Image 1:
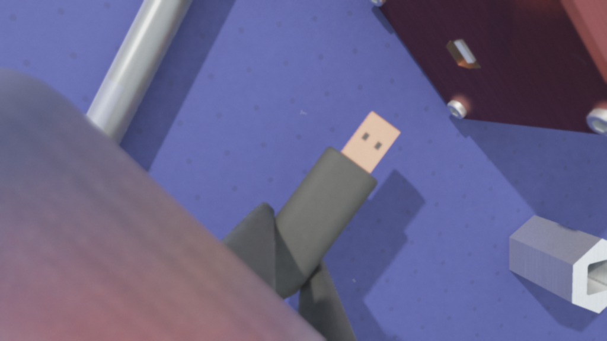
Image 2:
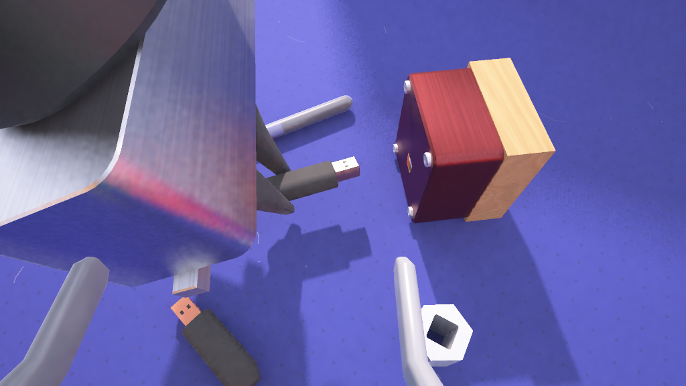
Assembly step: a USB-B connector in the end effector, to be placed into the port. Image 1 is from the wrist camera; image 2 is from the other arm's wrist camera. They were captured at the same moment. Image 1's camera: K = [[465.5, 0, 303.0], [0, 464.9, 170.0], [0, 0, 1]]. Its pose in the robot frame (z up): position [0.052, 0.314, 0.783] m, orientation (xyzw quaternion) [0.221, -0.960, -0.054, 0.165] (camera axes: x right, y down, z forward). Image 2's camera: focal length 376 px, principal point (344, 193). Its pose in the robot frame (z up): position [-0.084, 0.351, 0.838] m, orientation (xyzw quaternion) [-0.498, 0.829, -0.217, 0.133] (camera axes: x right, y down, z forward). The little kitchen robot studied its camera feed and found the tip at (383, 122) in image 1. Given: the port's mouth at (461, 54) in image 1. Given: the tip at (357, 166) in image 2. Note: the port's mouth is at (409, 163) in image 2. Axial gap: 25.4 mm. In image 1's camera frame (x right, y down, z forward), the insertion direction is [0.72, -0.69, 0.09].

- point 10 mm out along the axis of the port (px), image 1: (432, 82)
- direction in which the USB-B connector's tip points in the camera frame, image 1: [0.60, -0.80, 0.01]
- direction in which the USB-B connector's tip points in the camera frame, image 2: [0.95, -0.28, 0.12]
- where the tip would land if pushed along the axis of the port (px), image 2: (408, 161)
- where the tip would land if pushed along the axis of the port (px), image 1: (458, 50)
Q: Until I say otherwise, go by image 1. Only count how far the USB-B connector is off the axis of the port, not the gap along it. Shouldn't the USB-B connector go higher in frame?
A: No
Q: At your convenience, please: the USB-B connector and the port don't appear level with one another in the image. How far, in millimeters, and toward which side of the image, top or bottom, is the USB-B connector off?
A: Toward the top, 1.3 mm
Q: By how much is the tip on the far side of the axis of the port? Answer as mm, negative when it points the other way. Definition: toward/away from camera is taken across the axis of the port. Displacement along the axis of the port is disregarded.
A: -0.4
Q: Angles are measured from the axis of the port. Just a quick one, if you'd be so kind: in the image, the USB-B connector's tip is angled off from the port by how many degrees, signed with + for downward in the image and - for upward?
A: -9°
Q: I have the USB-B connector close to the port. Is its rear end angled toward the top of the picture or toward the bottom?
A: Bottom
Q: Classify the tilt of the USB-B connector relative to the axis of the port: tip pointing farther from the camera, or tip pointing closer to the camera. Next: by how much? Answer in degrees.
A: 6° closer
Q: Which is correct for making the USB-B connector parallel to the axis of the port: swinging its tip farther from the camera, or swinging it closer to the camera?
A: farther
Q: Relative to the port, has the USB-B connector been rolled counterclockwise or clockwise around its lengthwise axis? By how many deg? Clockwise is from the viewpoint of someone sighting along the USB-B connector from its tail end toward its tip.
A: 19° counterclockwise
